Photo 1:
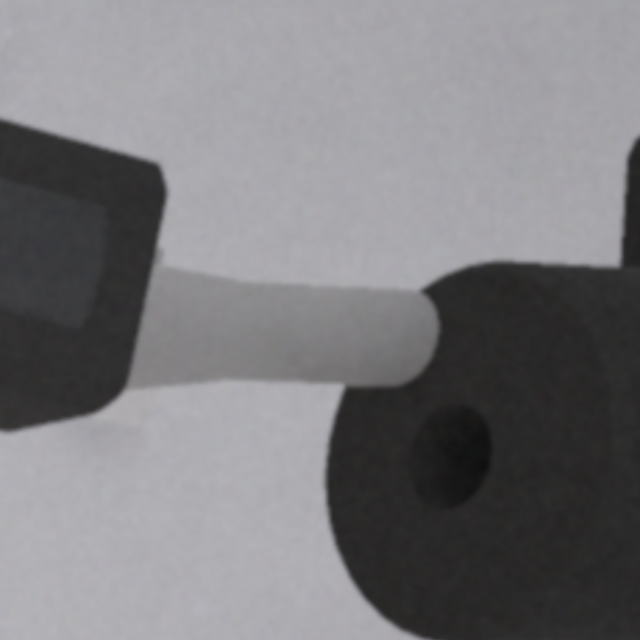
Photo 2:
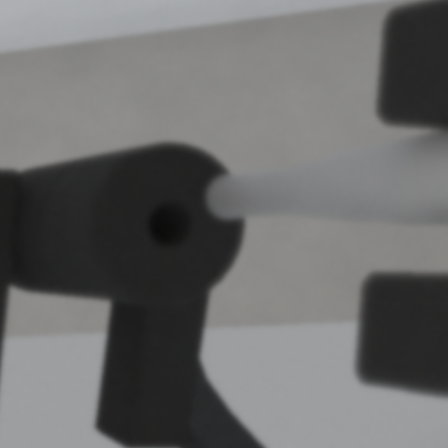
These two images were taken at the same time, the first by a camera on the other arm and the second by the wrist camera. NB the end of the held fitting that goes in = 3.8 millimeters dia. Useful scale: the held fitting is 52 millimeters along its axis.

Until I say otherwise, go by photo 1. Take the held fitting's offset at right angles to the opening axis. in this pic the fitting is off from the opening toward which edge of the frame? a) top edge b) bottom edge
a
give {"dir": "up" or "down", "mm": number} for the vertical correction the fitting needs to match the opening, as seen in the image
{"dir": "down", "mm": 4.5}
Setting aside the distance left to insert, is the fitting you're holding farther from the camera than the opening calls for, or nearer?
Farther
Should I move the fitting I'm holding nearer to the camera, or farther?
I should move it nearer.
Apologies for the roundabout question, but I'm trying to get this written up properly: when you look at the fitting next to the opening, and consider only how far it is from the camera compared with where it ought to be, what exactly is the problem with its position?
It's too far from the camera
